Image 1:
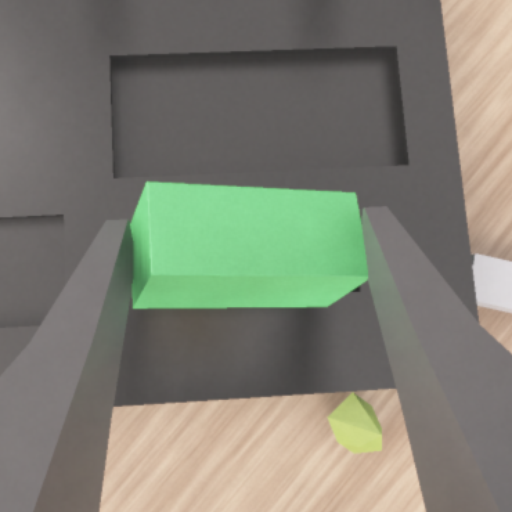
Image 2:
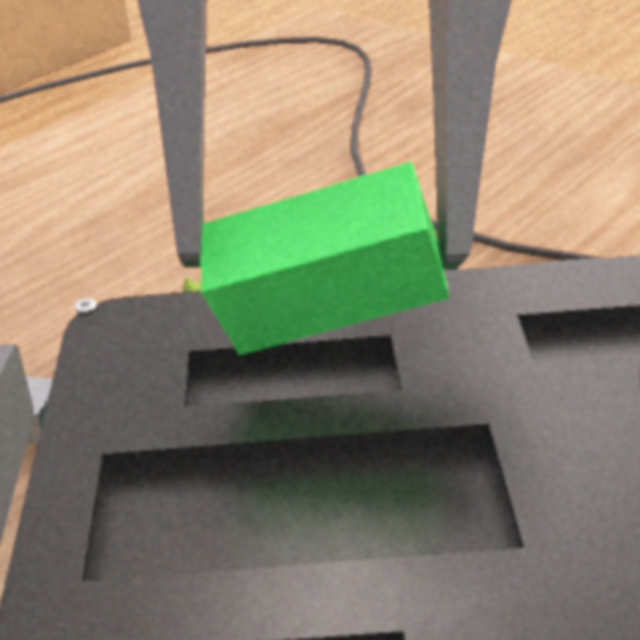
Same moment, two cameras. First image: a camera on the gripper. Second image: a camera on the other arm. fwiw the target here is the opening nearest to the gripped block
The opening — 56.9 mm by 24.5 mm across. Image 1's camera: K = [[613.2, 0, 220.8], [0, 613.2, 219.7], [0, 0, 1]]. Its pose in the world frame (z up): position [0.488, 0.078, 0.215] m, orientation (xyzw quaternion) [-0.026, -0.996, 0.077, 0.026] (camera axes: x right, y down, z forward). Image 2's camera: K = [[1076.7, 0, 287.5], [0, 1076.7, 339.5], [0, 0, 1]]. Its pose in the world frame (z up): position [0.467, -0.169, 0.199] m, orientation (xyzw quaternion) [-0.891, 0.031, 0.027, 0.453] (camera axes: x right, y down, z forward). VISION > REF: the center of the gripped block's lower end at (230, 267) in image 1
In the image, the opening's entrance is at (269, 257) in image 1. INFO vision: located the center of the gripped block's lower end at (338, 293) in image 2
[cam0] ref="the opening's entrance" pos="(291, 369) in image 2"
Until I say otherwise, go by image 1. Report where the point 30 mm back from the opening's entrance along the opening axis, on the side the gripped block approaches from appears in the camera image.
(283, 247)
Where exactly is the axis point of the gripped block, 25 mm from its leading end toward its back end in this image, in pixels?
(260, 232)
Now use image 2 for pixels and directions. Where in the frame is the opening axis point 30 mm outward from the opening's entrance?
(282, 276)
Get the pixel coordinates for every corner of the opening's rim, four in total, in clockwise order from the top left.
(188, 350), (391, 334), (401, 389), (184, 406)
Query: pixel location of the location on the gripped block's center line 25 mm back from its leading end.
(309, 230)
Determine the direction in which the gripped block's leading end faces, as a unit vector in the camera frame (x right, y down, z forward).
[0.32, 0.58, 0.75]
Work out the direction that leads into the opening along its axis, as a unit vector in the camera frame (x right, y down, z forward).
[0.08, 0.80, 0.59]
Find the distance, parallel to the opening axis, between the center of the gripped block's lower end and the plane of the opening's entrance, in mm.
21 mm
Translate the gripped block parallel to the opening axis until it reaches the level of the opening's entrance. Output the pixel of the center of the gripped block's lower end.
(341, 356)
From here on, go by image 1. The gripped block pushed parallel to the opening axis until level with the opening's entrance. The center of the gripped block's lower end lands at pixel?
(226, 272)
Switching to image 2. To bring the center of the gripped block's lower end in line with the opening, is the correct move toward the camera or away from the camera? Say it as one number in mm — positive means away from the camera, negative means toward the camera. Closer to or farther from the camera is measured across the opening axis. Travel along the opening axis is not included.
-4
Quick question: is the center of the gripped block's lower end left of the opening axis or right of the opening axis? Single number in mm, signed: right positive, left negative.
14
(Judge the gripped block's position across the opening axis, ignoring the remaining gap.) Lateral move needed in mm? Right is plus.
-14 mm
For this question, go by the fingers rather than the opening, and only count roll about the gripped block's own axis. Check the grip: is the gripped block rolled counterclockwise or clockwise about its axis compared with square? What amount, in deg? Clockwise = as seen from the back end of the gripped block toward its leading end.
Counterclockwise, 4°
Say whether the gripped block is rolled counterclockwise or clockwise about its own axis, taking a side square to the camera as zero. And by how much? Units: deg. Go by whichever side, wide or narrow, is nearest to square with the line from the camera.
Clockwise, 12°
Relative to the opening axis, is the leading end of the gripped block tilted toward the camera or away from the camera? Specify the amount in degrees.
Away, 15°
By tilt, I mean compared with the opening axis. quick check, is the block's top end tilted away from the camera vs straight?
no
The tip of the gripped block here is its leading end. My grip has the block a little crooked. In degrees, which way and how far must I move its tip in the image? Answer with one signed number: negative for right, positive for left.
15°
